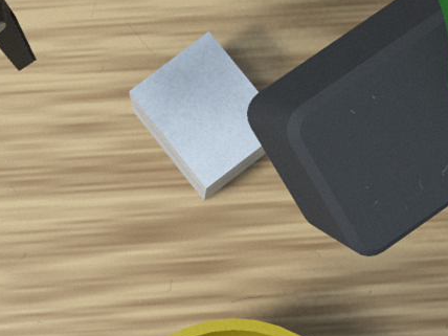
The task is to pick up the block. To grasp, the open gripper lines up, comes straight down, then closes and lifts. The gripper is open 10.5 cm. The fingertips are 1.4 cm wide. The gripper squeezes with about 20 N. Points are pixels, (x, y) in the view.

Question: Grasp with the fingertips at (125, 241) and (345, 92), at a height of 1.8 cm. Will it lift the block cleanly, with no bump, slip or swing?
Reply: Yes.
